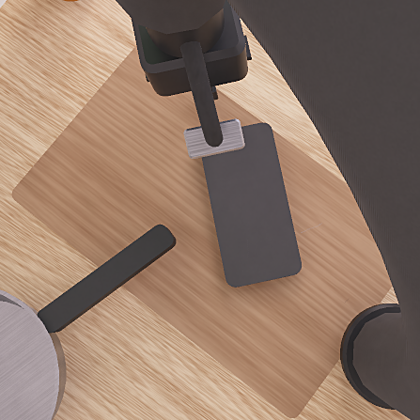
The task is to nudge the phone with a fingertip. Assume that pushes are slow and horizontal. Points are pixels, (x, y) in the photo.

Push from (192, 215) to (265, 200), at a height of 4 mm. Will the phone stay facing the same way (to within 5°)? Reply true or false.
true
